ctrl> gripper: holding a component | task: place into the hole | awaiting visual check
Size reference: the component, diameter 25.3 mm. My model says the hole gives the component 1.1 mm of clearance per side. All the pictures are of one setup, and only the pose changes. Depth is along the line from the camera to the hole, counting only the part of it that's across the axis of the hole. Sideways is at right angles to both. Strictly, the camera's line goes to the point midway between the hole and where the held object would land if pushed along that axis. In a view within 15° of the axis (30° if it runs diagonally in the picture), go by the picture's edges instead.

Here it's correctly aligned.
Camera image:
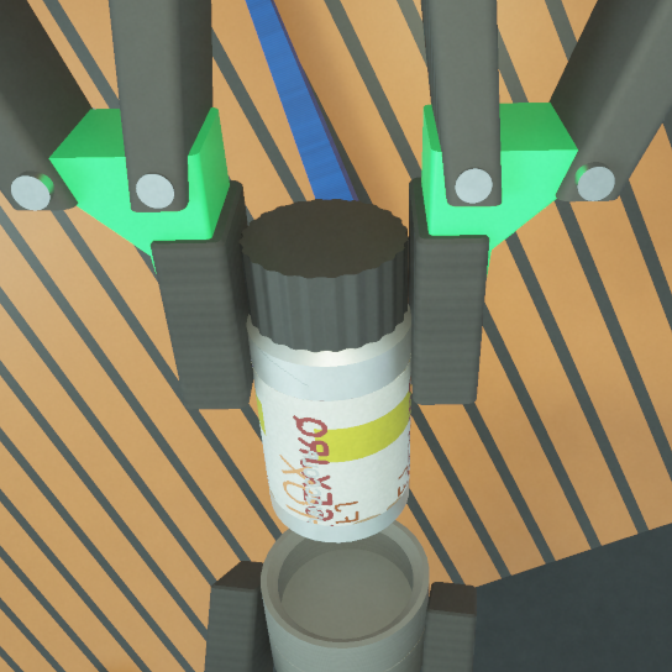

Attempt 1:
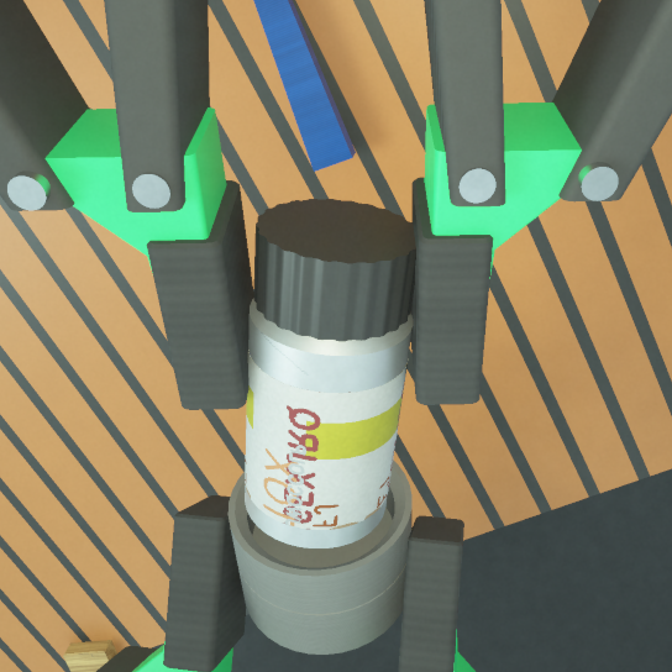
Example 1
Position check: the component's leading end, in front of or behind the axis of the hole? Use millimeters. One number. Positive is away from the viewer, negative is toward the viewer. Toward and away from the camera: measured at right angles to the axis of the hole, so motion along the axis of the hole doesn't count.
-2.9

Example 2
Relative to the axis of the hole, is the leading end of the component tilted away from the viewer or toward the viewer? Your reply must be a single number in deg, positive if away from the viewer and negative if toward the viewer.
-5

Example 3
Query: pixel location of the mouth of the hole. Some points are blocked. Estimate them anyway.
x=320, y=499

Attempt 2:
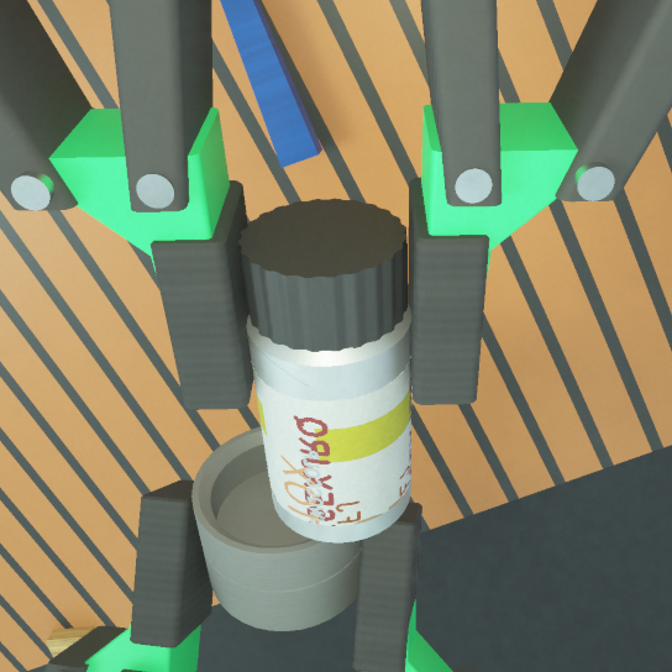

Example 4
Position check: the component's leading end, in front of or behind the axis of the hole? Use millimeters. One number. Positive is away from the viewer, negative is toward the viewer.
-8.1

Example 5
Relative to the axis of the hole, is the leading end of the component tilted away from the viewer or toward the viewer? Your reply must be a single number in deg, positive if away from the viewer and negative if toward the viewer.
-1

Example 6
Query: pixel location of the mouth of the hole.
x=281, y=482

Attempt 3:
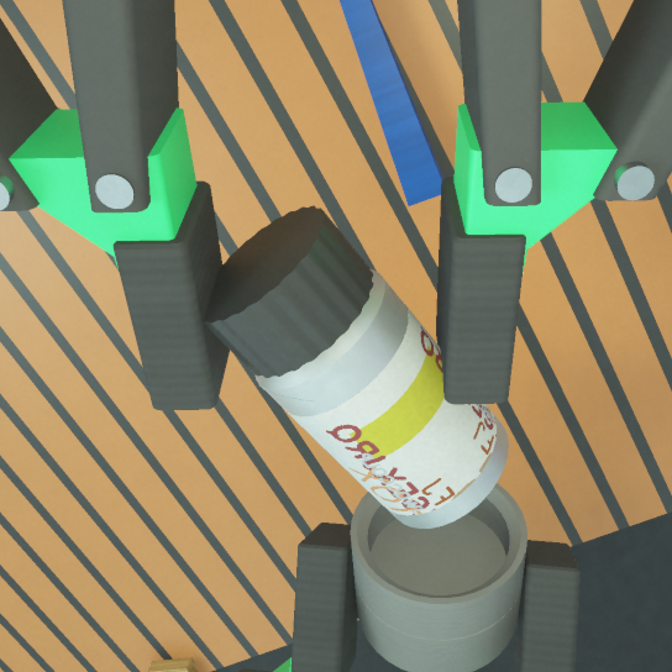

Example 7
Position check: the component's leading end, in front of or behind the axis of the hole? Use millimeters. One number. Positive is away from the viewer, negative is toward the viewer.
0.0

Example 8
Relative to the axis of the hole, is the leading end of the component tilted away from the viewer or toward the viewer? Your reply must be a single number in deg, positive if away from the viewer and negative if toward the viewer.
3

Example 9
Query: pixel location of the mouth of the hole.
x=438, y=528

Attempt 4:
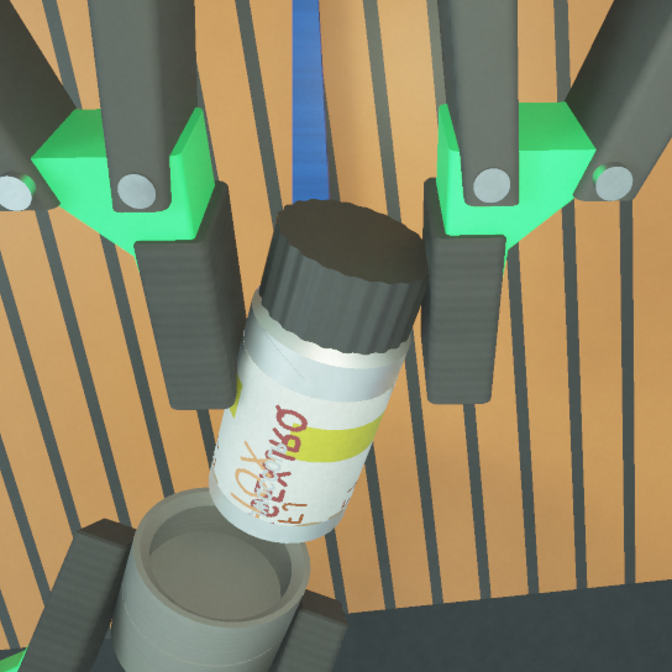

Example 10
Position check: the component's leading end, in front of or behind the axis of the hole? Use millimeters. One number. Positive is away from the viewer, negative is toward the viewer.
0.8

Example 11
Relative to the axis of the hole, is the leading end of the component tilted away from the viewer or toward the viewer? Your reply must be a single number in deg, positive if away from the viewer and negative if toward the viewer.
3

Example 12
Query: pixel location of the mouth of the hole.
x=225, y=551

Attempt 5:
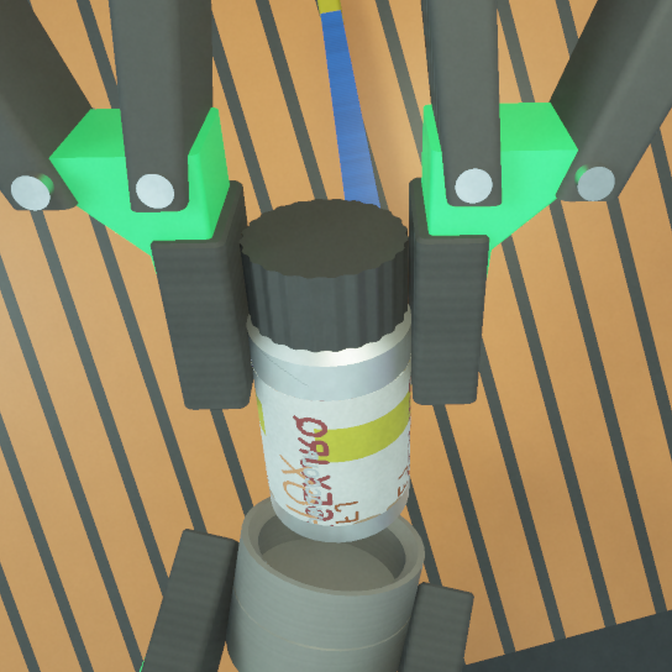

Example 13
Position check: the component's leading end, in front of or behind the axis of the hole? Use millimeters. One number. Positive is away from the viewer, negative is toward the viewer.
2.5

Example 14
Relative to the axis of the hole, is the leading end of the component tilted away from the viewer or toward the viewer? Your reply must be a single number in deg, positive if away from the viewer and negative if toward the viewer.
18

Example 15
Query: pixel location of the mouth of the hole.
x=334, y=536

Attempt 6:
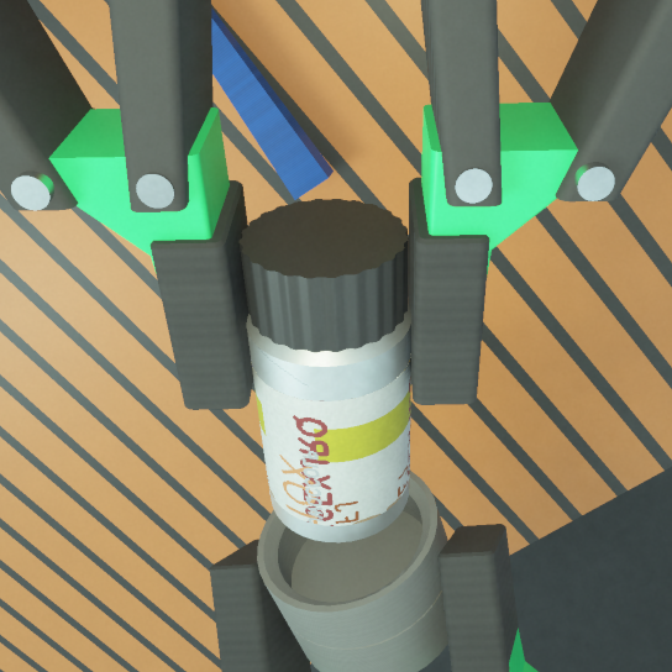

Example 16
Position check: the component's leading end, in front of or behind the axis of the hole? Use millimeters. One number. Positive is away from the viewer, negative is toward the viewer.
4.9

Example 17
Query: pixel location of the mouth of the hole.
x=346, y=529

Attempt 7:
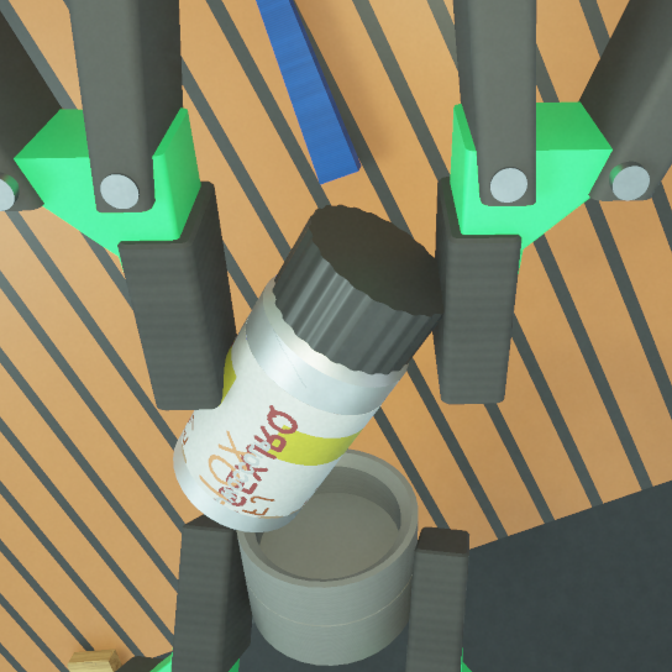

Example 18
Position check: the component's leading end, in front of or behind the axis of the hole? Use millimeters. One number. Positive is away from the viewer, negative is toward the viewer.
4.1

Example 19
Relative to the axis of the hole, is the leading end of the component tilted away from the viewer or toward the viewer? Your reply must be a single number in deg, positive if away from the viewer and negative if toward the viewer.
8

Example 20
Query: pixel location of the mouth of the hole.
x=327, y=511
